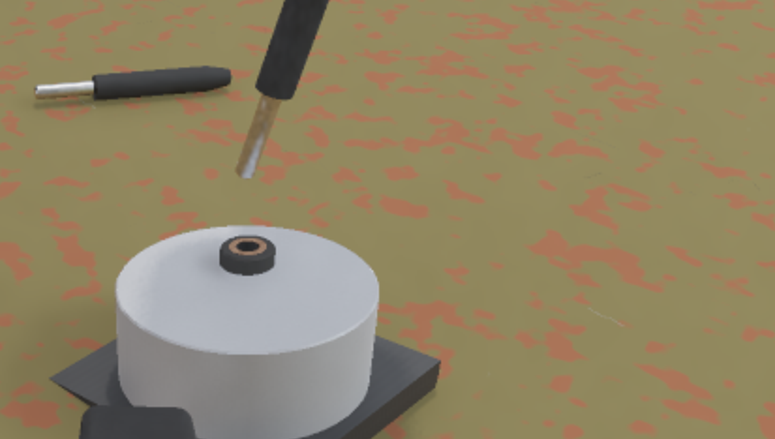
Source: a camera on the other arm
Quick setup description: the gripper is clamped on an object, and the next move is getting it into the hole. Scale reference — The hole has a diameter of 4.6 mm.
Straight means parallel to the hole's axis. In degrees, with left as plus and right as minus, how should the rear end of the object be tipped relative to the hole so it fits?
+16.7°

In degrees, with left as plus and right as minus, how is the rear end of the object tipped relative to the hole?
-16.7°

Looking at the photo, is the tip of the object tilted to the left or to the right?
To the left.

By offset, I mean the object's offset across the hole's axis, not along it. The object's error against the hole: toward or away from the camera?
Away

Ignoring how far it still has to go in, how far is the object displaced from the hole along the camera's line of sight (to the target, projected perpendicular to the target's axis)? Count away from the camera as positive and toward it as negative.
+10.6 mm

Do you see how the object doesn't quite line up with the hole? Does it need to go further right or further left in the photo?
It needs to go further right.

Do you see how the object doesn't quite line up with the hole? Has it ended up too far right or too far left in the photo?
It's ended up too far left.

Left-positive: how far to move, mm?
-1.2 mm
